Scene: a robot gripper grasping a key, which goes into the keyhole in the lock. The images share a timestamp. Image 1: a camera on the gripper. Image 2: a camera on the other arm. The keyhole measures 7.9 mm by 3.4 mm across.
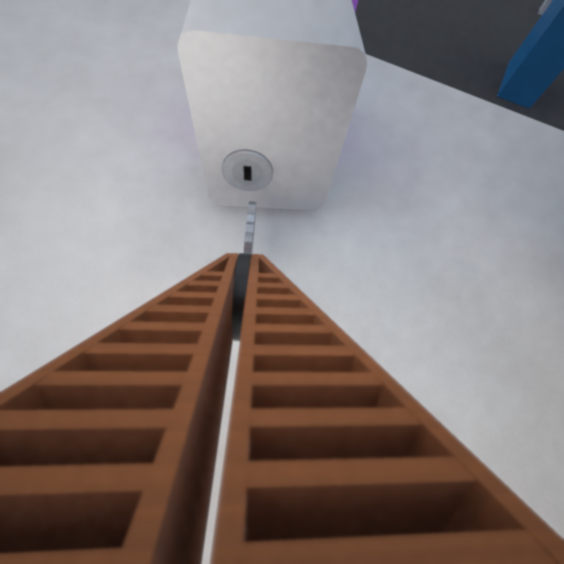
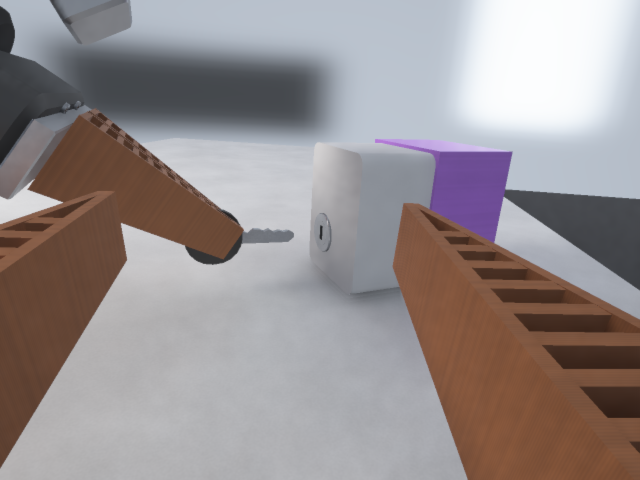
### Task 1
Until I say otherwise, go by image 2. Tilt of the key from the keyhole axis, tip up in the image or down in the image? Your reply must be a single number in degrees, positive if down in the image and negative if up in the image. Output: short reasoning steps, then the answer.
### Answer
Tip at [293, 234]
20 mm back along its center line: [255, 235]
If it were straight, that would be at [255, 237]
The difference has a component of 1.9 px up in the image
At about 1.99 px/mm, that's 1.9 / 1.99 = 1.0 mm
Its tail end leans asin(1.0 / 20) = 3° that way, so its tip points down in the image
Final answer: +3

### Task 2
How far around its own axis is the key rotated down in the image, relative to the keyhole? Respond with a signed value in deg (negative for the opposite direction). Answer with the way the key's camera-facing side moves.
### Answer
0

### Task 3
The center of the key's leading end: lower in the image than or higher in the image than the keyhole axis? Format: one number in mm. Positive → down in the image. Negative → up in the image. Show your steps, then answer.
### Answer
Tip at [293, 234], keyhole at [321, 232]
Gap along the axis ≈ 17.2 mm
Pushed straight in, it lands at [323, 231]
Its miss has a component of 0.4 px up in the image
Scale that way ≈ 1.84 px/mm
Offset = 0.4 / 1.84 = 0.2 mm
Final answer: -0.2

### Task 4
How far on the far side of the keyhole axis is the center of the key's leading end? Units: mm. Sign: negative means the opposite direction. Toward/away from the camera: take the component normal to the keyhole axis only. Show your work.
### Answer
Image 2: tip at [293, 234], keyhole at [321, 232]
Image 1: tip at [252, 203], keyhole at [247, 173]
Let g be the gap along the axis, d the offset away from image 2's camera, and s the offset downward in image 2
s ≈ -0.2 mm
In image 2 it looks 14.7 mm out along the axis: 0.92 g + 0.39 d = 14.7
In image 1 it looks 2.7 mm across the axis (right is positive): -0.92 d + 0.4 s = 2.7
Solving: g = 17.3 mm, d = -3.0 mm
Final answer: -3.0

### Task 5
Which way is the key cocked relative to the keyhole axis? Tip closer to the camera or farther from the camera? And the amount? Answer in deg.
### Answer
closer, 1°
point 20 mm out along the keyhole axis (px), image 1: [245, 210]
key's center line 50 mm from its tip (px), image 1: [240, 324]
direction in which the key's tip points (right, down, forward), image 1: [0.02, -0.88, 0.48]
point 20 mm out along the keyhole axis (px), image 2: [286, 235]
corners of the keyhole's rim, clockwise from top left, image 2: [320, 224], [322, 226], [322, 240], [319, 238]
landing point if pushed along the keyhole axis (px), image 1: [254, 171]

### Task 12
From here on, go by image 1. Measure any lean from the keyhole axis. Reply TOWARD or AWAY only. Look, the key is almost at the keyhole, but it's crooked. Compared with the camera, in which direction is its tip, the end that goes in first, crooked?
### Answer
AWAY

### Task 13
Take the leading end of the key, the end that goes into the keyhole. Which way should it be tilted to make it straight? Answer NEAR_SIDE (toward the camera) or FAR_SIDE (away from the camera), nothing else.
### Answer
NEAR_SIDE

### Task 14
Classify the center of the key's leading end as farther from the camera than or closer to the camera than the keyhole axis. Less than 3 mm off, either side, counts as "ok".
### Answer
ok

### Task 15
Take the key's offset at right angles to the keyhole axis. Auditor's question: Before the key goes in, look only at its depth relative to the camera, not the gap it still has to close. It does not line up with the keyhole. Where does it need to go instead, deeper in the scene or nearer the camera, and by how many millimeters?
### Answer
Deeper in the scene, 1.4 mm
